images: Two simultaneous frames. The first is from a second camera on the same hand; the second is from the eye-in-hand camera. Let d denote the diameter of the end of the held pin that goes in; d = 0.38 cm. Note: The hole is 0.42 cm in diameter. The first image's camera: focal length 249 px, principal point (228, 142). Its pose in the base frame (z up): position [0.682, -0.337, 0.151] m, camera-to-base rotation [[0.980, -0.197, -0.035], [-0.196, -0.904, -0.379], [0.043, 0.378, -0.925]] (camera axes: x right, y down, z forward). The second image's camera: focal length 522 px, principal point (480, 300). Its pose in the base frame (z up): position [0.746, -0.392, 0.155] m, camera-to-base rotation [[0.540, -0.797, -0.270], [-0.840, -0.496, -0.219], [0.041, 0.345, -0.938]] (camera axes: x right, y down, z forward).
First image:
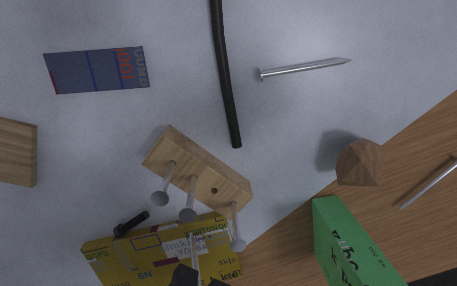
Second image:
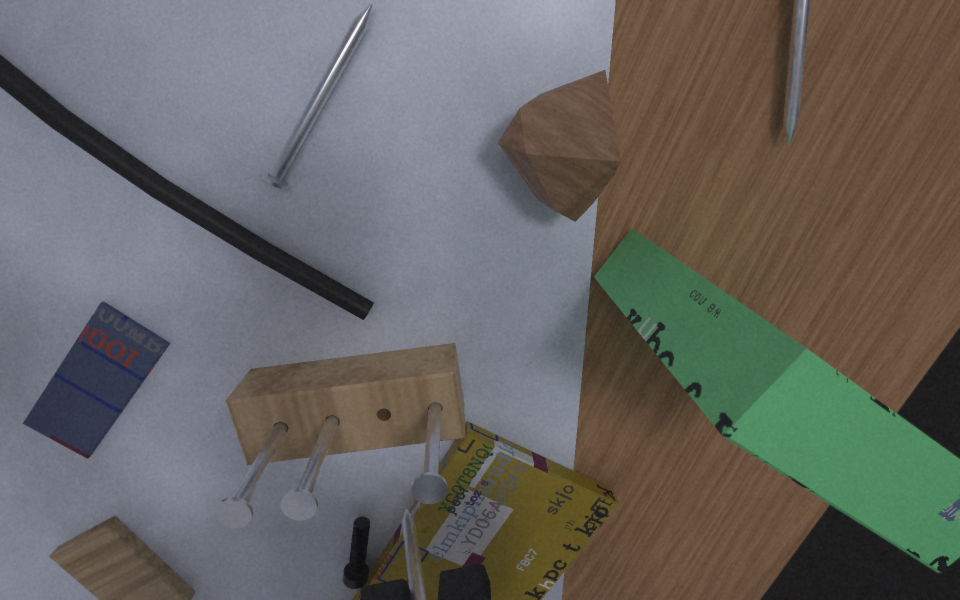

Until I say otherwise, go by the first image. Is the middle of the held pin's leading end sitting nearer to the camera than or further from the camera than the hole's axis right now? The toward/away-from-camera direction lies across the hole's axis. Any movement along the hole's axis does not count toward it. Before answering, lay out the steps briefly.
The first image: tip at (190, 232), hole at (214, 190)
The second image: tip at (406, 509), hole at (383, 414)
Let g be the gap along the axis, d the offset away from the first image's camera, and s the offset to the right in the first image
s ≈ -12.1 mm
In the first image it looks 25.0 mm out along the axis: 0.55 g + 0.84 d + 0.06 s = 25.0
In the second image it looks 13.0 mm across the axis (right is positive): 0.82 d + 0.58 s = 13.0
Solving: g = 9.5 mm, d = 24.4 mm
Final answer: further

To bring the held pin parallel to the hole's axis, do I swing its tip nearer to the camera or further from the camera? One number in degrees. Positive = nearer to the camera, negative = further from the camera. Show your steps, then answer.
Tip at (190, 232)
30 mm back along its center line: (196, 276)
If it were straight, that would be at (185, 275)
The difference has a component of 2.1 px further from the camera
At about 1.45 px/mm, that's 2.1 / 1.45 = 1.4 mm
Its rear end leans asin(1.4 / 30) = 3° that way, so its tip points nearer to the camera
Final answer: -3

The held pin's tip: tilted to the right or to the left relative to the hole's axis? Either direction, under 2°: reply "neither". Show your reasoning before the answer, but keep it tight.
Tip at (190, 232)
30 mm back along its center line: (196, 276)
If it were straight, that would be at (185, 275)
The difference has a component of 11.5 px to the right
At about 2.01 px/mm, that's 11.5 / 2.01 = 5.7 mm
Its rear end leans asin(5.7 / 30) = 11° that way, so its tip points to the left
Final answer: left
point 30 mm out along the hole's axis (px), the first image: (213, 224)
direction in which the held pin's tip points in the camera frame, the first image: [-0.23, -0.43, 0.87]
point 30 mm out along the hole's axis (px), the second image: (367, 483)
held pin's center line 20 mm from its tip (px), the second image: (413, 558)
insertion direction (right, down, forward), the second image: [-0.04, -0.35, 0.94]
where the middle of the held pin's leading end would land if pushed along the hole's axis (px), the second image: (409, 487)
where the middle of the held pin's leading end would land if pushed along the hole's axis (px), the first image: (192, 221)
